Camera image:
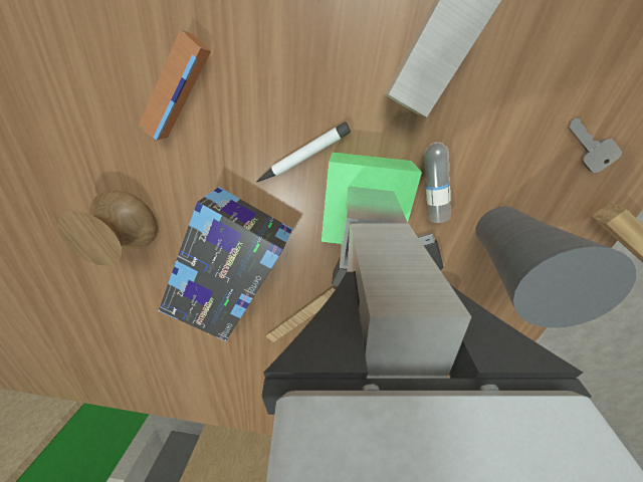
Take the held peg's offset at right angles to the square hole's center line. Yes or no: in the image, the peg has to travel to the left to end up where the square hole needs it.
Yes
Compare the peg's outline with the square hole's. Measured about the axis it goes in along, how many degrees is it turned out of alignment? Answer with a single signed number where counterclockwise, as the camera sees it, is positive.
+5 degrees
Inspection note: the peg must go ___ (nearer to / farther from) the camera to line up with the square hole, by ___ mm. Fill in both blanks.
Farther from, 6 mm
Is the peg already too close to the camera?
Yes
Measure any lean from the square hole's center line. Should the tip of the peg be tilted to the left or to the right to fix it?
The tip should be tilted to the right.
